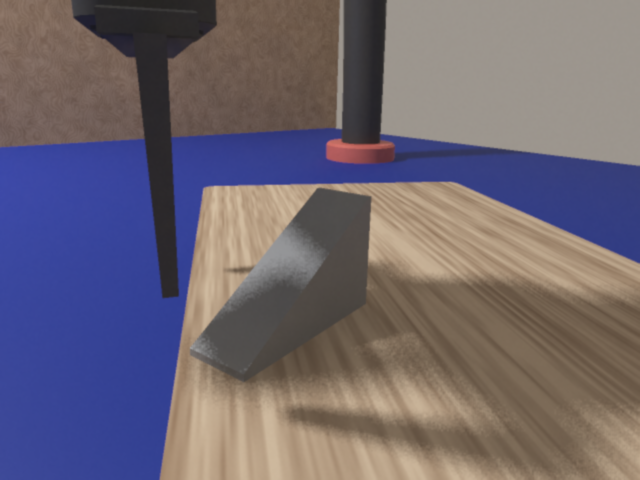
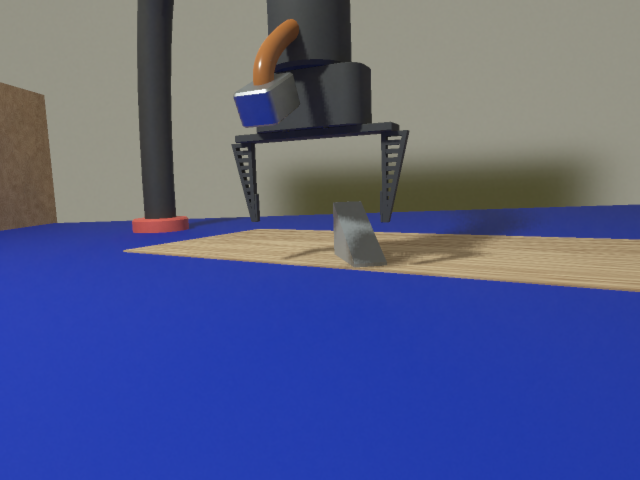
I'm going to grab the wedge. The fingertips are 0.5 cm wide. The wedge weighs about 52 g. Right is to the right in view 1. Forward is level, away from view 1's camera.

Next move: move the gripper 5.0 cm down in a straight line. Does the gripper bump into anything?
Yes
